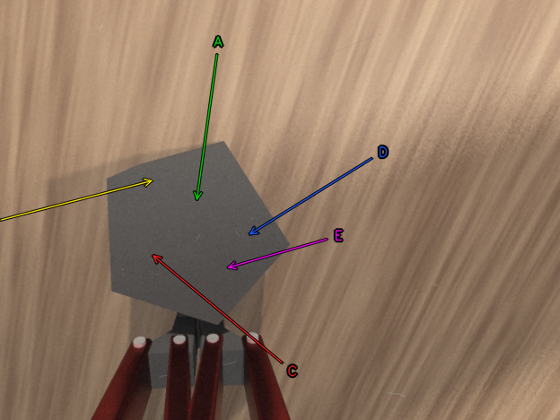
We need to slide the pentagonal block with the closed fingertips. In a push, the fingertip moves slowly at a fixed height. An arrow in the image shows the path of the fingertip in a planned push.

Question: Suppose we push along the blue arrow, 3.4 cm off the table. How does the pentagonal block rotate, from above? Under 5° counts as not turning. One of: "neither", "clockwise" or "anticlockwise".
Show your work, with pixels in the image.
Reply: The push goes from [371, 158] to [250, 233].
In the image, it goes mostly left.
The center of mass is at [195, 222]. Projected to the push's height, it's at [193, 231].
The push's line passes below the center of mass.
Pushing left, below the center of mass, turns it clockwise.
Answer: clockwise
